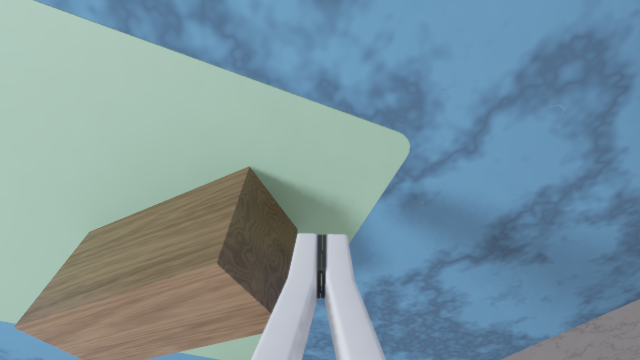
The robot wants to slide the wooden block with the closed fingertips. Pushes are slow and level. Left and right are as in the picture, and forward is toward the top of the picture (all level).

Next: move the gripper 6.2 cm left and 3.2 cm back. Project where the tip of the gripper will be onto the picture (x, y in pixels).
(205, 285)

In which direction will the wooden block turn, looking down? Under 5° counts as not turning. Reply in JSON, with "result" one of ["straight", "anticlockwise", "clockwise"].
{"result": "straight"}
